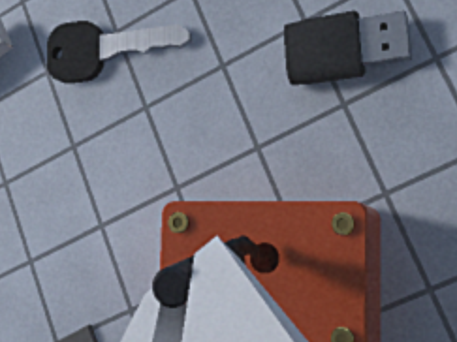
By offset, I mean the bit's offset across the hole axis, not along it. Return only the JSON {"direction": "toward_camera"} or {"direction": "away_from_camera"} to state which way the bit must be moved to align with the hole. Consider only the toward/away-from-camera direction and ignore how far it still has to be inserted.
{"direction": "toward_camera"}

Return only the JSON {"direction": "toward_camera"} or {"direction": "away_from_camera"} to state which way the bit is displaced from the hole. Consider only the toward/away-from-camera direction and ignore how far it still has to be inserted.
{"direction": "away_from_camera"}

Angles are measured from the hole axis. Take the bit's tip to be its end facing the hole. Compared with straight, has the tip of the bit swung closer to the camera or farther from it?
farther

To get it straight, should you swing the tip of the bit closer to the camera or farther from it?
closer

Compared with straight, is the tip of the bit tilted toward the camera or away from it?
The tip is tilted 8.0° away from the camera.

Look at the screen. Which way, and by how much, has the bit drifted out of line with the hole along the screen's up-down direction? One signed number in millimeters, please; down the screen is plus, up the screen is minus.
-2 mm

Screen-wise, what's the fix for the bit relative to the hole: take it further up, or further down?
Take it further down on the screen.

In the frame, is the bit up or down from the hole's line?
It's up from the line in the frame.

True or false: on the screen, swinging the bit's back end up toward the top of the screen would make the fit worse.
False
